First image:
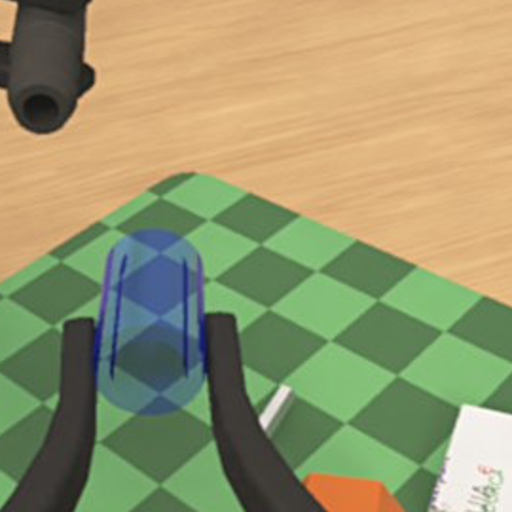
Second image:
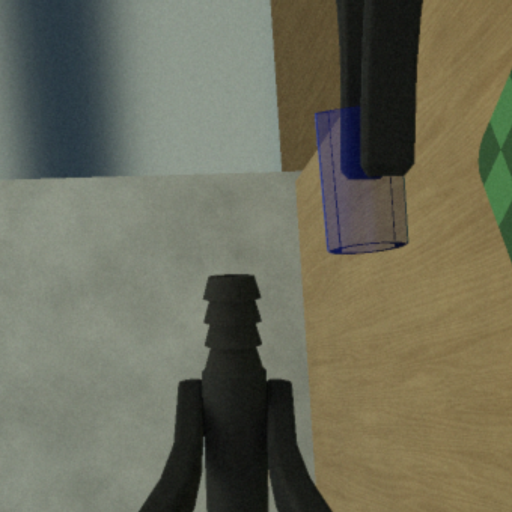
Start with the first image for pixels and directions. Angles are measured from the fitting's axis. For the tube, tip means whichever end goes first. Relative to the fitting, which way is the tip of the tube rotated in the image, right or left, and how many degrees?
Right, 3.6 degrees

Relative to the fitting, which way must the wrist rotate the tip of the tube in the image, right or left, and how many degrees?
Left, 3.6 degrees

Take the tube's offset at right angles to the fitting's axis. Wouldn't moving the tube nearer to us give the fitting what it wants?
Yes

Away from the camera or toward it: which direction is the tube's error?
Away from the camera.

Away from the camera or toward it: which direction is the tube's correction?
Toward the camera.

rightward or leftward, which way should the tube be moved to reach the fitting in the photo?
leftward

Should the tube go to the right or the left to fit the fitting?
It should go to the left.

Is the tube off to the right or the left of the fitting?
It's off to the right.

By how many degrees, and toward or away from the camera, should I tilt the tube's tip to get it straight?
5.5 degrees, toward the camera.
